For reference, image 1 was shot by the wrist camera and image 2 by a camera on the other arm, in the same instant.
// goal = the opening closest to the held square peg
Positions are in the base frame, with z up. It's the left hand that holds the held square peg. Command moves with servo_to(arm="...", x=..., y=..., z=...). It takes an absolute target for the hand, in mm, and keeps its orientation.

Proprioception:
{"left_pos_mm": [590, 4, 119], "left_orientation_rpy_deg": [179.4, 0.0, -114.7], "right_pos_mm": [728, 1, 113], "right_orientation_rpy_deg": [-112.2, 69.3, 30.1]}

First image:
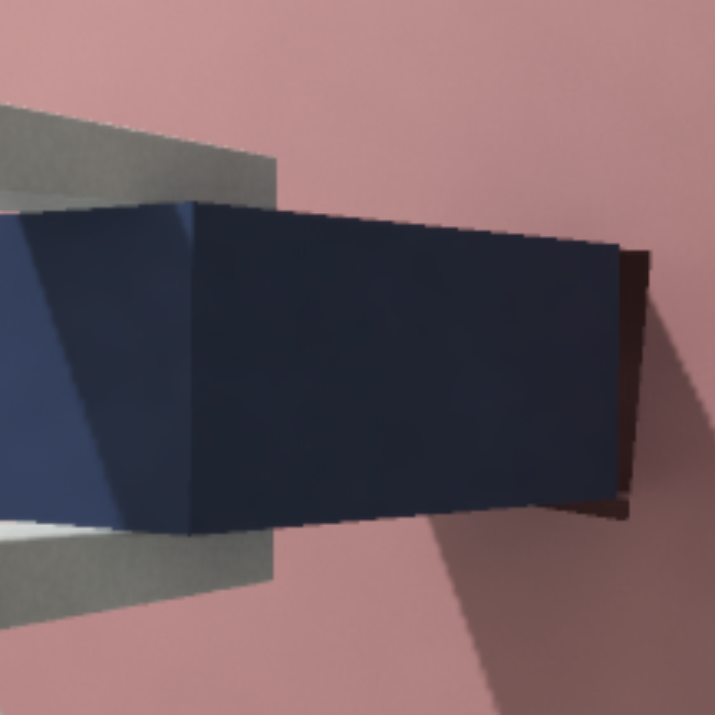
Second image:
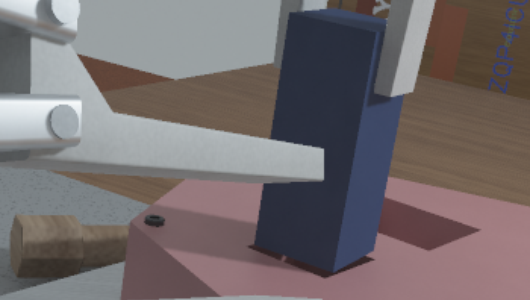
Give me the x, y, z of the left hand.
[590, 4, 119]

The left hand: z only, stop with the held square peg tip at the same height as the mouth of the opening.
servo_to(arm="left", x=590, y=4, z=117)
